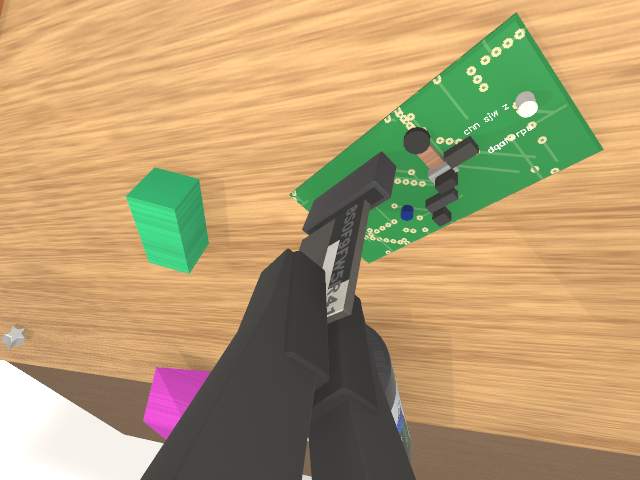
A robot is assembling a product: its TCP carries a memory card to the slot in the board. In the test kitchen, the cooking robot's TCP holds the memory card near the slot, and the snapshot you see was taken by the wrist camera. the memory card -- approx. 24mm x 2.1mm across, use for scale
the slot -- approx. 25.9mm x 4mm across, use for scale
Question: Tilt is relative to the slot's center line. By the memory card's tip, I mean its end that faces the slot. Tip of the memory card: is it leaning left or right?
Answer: Left.
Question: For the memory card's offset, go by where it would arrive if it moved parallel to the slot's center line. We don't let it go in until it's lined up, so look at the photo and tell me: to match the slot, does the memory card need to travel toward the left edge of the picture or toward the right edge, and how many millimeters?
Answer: Toward the right edge, 1.6 mm
